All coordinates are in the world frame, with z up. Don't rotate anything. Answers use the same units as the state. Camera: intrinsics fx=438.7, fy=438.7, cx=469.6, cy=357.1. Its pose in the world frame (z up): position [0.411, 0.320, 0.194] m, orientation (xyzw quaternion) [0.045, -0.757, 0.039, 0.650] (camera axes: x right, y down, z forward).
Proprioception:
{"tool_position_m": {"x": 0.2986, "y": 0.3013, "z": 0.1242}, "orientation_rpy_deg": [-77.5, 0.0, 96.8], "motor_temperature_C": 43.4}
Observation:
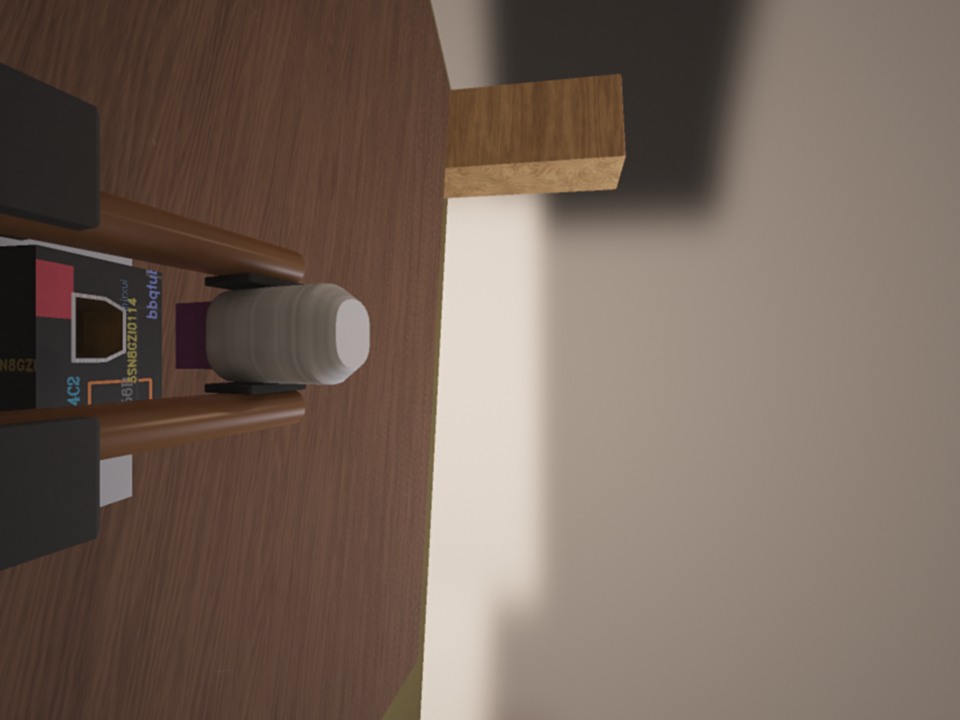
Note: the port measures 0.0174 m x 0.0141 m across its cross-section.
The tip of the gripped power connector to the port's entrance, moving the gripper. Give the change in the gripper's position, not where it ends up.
{"x": -0.0026, "y": -0.0031, "z": -0.0354}
